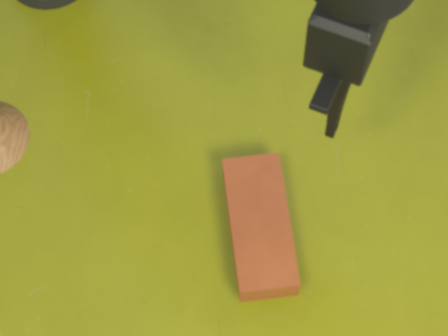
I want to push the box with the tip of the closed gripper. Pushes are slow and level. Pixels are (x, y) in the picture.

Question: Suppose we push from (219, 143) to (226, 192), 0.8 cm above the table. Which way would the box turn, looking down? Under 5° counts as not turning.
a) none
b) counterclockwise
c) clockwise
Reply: b
